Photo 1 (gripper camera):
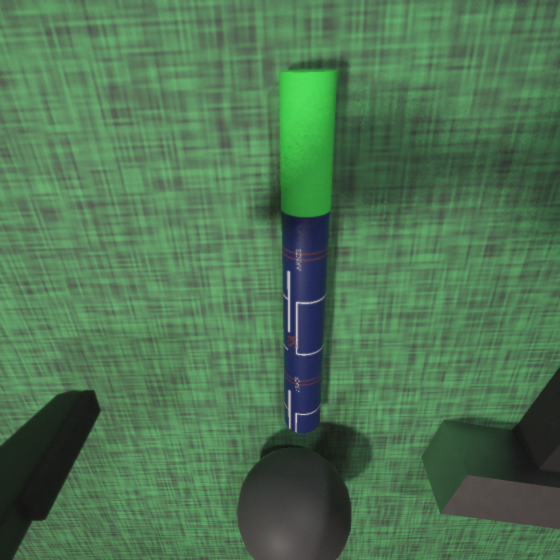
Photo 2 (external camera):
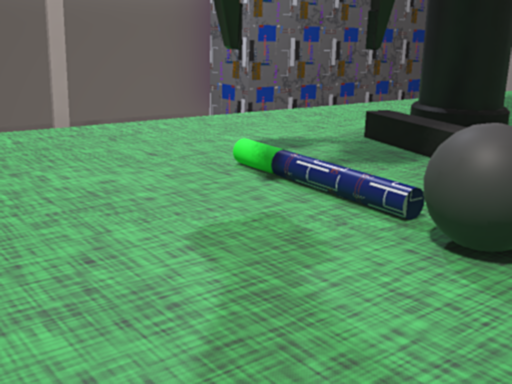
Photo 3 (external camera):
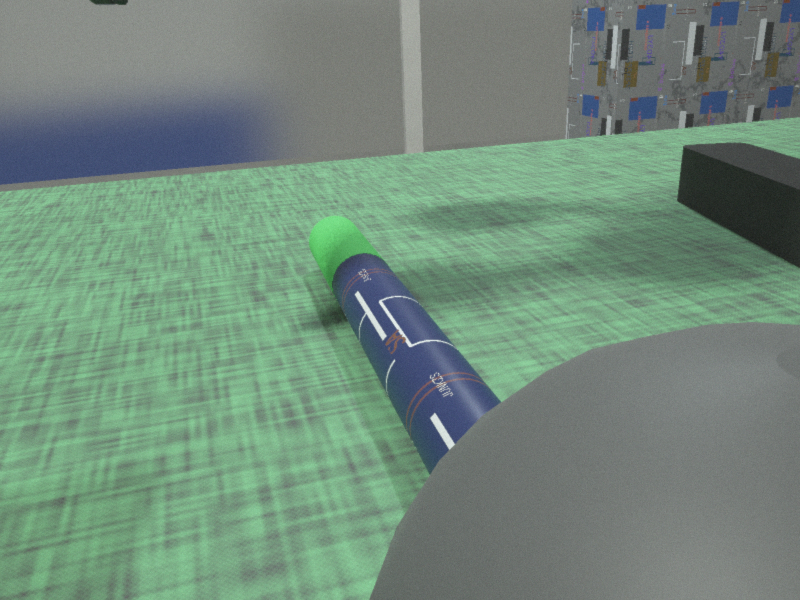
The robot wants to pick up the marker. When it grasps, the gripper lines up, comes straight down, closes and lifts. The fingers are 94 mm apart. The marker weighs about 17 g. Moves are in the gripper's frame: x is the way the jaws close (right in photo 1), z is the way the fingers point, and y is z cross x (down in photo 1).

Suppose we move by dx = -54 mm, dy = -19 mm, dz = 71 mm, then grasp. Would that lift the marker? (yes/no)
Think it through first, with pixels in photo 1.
Open fingertips: (11, 196) and (291, 199)
Their height above the table: 5 mm
Way in: a finger hits the marker at (306, 216).
Answer: no
